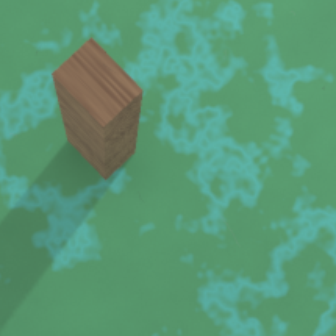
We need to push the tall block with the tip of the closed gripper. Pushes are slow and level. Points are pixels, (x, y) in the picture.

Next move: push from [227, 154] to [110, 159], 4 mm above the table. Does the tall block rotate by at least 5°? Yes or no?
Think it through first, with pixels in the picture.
In the picture, it goes mostly left.
The center of mass is at [99, 119]. Projected to the push's height, it's at [101, 144].
The push's line passes below the center of mass.
Pushing left, below the center of mass, turns it clockwise.
Answer: Yes
